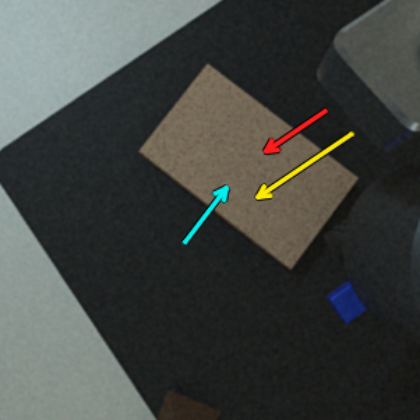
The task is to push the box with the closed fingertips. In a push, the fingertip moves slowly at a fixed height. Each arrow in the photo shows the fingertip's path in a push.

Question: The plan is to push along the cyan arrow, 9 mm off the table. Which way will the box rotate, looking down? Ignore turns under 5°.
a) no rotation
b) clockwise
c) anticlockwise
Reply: a
